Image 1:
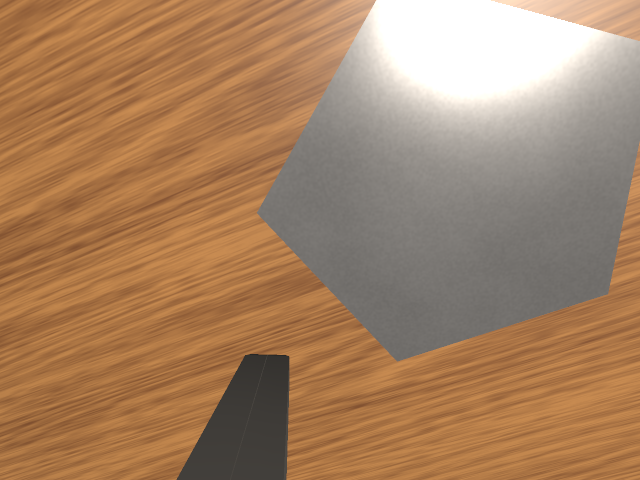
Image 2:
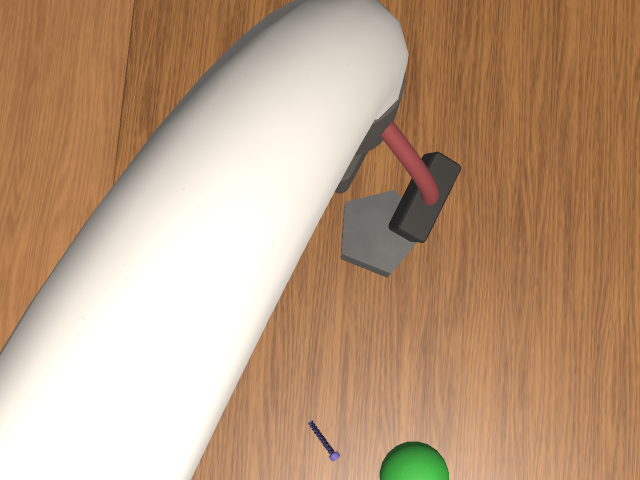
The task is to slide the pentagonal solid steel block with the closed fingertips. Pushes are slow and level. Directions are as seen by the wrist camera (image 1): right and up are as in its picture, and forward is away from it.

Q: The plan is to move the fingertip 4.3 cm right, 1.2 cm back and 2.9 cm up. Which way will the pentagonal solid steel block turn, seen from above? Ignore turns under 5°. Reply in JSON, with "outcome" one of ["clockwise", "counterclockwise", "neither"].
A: {"outcome": "counterclockwise"}
